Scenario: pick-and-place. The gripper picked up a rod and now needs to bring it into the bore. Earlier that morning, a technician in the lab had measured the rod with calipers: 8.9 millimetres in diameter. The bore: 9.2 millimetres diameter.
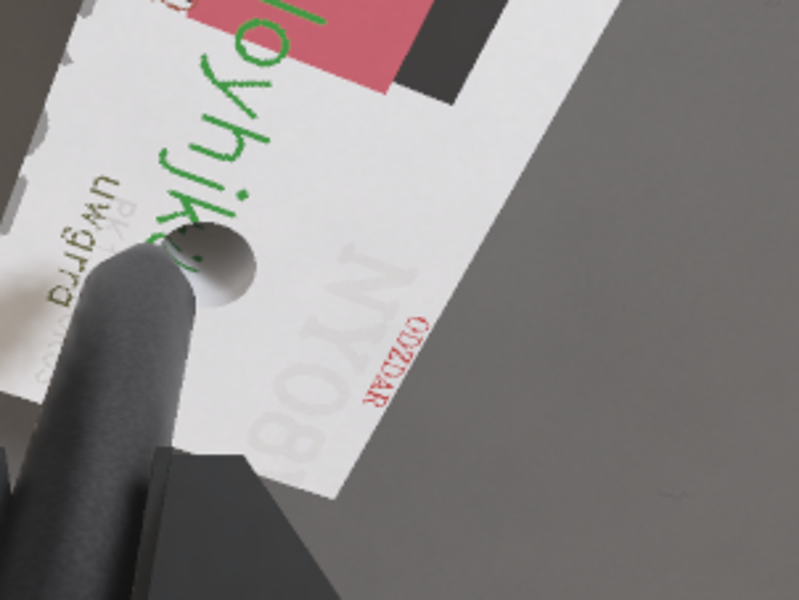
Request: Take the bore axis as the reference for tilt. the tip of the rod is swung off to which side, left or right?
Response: right
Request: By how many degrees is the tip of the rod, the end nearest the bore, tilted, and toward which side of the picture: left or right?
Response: 2° to the right
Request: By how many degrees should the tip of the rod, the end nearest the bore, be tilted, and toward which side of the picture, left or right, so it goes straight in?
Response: 2° to the left
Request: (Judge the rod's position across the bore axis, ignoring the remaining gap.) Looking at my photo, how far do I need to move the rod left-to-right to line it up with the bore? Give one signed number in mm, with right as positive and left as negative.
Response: +4.8 mm
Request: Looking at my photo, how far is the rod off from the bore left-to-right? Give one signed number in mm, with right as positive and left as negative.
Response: -4.8 mm
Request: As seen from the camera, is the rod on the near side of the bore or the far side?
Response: near
